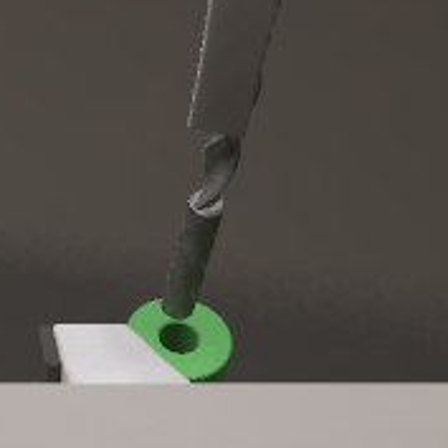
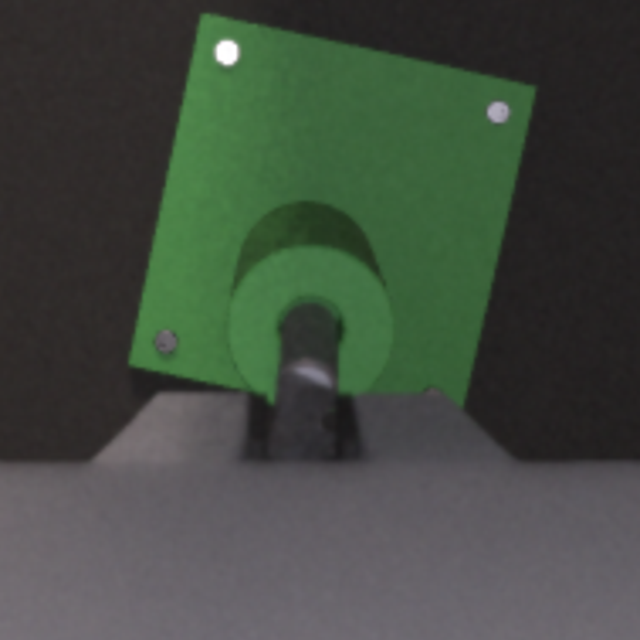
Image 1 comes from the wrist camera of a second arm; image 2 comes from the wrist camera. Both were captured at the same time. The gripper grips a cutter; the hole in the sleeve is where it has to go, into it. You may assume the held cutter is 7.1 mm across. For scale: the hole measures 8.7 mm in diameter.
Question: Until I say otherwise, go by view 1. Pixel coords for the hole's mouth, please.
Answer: [179, 336]

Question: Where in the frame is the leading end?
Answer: [176, 308]

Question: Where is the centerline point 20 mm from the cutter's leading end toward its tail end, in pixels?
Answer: [194, 246]

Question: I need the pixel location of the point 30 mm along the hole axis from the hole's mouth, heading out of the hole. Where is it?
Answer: [200, 241]

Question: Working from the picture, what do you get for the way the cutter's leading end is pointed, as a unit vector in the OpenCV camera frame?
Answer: [-0.08, 0.67, 0.73]

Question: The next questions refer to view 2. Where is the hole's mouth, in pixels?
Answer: [310, 330]

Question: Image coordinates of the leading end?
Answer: [309, 328]

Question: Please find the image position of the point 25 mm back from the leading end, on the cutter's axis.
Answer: [307, 374]

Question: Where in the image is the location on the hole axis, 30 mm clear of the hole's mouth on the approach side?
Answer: [313, 373]

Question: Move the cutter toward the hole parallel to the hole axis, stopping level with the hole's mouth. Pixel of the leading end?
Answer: [309, 317]

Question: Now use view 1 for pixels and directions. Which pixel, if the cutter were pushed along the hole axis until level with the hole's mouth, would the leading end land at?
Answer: [170, 335]

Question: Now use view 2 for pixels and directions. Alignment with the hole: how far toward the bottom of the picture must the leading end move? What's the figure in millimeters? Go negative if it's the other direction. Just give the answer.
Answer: 1.8

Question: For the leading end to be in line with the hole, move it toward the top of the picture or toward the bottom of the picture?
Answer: Down

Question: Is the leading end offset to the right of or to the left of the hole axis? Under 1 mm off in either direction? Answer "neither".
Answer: neither

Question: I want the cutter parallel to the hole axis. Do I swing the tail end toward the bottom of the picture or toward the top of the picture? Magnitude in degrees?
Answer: 3 degrees up

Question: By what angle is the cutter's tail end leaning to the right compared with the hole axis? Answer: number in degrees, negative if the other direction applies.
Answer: -1

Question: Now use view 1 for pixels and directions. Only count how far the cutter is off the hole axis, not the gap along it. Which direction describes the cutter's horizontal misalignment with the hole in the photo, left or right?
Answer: Left
